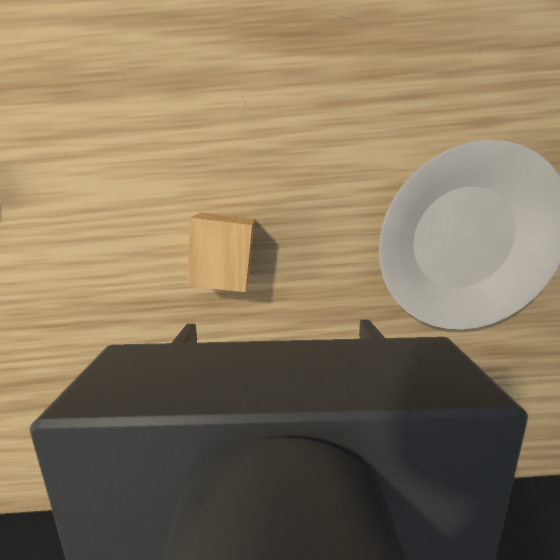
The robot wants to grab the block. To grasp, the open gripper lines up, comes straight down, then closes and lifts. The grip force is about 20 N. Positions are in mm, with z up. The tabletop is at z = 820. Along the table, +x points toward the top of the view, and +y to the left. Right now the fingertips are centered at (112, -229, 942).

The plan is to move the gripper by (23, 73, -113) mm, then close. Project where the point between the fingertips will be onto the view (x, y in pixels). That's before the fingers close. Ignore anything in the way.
(188, 246)

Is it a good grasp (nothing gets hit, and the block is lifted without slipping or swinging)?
No

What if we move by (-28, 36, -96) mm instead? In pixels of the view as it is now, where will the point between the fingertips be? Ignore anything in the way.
(234, 311)

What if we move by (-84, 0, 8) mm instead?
(278, 465)

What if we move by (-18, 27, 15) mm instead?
(226, 375)

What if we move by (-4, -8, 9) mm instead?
(293, 344)

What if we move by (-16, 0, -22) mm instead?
(277, 337)

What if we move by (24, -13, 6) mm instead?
(303, 291)

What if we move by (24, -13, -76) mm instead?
(294, 255)

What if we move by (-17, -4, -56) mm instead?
(282, 318)
